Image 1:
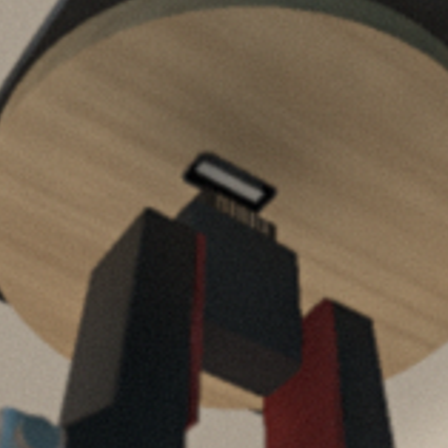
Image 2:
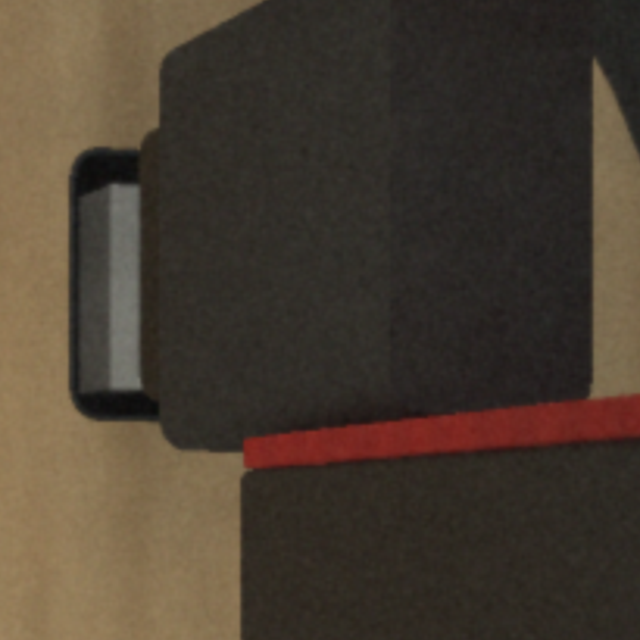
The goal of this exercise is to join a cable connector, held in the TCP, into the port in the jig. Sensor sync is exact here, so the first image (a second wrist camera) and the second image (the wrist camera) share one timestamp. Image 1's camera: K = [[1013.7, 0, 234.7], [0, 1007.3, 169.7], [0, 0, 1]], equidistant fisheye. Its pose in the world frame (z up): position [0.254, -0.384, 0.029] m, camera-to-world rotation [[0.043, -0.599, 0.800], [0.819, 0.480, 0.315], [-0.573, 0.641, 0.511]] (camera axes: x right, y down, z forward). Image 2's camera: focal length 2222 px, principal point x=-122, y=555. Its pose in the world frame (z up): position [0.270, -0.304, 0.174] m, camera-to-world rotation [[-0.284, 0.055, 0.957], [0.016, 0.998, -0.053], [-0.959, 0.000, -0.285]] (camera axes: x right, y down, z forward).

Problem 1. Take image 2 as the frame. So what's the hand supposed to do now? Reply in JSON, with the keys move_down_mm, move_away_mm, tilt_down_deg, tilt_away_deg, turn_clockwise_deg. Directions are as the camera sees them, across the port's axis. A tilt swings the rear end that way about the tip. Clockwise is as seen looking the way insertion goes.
{"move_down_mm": 0.0, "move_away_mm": 0.0, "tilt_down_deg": 0, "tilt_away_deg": 0, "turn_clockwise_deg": 0}
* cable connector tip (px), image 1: x=229, y=219
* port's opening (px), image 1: x=229, y=184
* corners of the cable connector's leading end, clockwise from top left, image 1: x=203, y=185, x=279, y=225, x=254, y=251, x=179, y=212
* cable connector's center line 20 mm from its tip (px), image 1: x=229, y=305
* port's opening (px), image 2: x=133, y=285
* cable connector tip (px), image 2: x=196, y=266
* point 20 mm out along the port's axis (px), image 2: x=285, y=241
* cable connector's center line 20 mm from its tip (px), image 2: x=371, y=214
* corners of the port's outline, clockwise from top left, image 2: x=75, y=152, x=190, y=158, x=190, y=416, x=75, y=414
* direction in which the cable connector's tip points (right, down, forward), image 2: [-0.28, 0.00, 0.96]
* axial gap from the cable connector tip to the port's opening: 9 mm
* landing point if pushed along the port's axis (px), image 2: x=133, y=285
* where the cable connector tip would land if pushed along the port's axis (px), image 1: x=229, y=184
